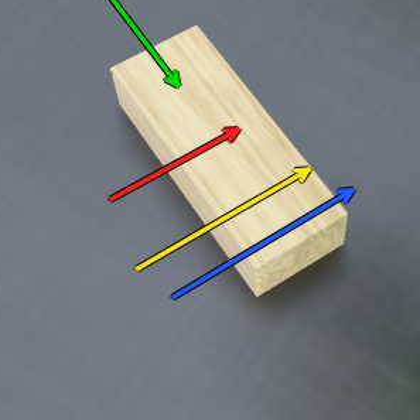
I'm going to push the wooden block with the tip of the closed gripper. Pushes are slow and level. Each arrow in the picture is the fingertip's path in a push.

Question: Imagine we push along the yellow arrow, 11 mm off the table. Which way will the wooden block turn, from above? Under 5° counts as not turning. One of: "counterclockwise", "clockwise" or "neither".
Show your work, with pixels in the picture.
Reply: The push goes from (137, 268) to (308, 169).
In the picture, it goes mostly right.
The center of mass is at (225, 154).
The push's line passes below the center of mass.
Pushing right, below the center of mass, turns it counterclockwise.
Answer: counterclockwise
